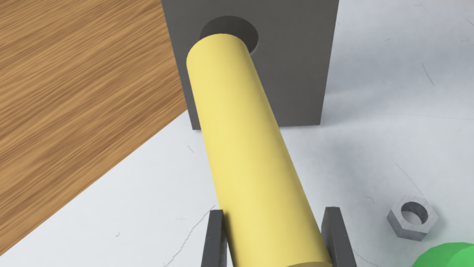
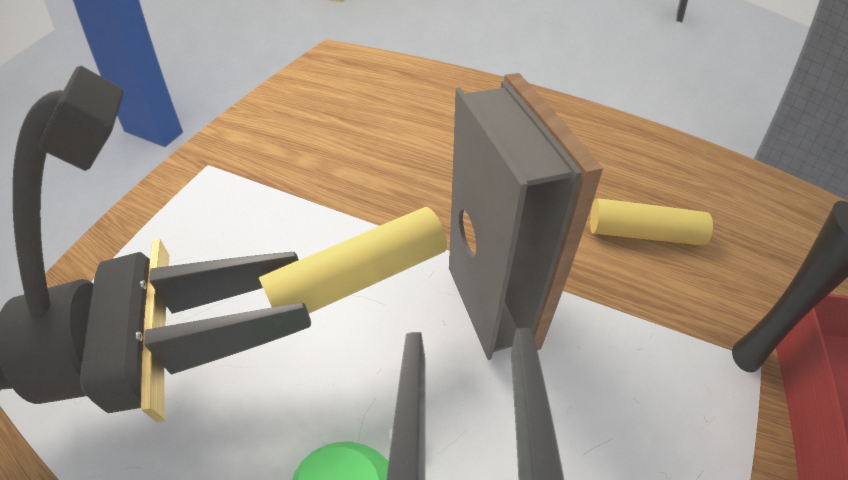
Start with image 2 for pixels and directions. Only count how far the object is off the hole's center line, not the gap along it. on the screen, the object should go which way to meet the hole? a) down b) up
a

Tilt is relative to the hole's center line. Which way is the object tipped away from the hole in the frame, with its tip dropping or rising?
rising

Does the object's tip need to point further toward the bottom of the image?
Yes

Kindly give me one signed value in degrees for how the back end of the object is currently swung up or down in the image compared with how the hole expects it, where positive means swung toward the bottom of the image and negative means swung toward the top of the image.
+10°

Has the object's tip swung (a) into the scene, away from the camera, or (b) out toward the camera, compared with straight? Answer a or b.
a
